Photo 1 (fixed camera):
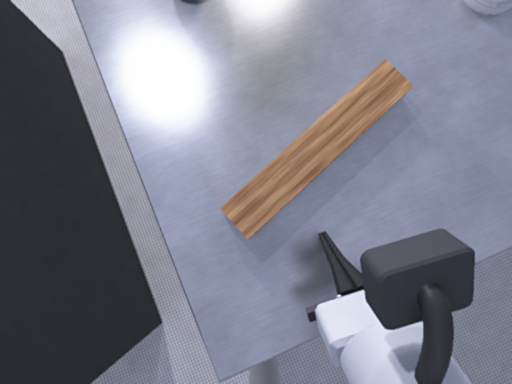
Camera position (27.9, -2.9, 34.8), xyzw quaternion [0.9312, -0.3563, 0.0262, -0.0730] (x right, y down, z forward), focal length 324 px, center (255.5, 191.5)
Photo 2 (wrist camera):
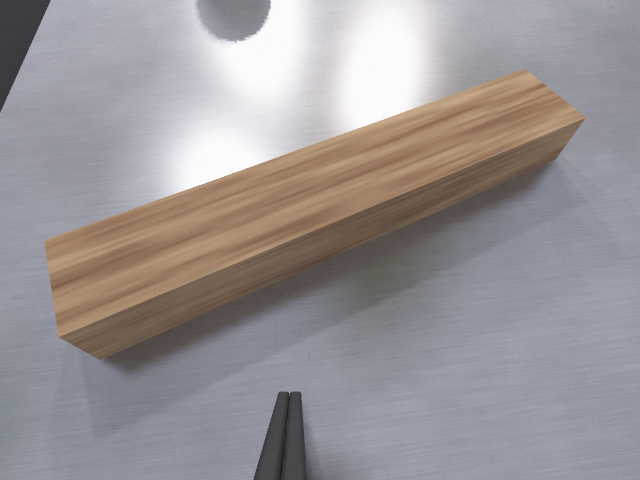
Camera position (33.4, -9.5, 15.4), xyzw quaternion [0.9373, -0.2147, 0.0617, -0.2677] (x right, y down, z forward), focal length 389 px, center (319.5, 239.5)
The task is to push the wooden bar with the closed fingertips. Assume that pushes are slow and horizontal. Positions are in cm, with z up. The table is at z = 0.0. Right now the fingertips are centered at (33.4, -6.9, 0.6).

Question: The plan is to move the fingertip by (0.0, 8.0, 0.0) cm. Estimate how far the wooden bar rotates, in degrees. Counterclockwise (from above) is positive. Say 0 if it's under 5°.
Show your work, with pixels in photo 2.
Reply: The push goes from (290, 405) to (220, 233).
In photo 2, it goes mostly up.
The center of mass is at (343, 193). Projected to the push's height, it's at (342, 204).
The push's line passes left of the center of mass.
Pushing up, left of the center of mass, turns it clockwise.
Answer: -14
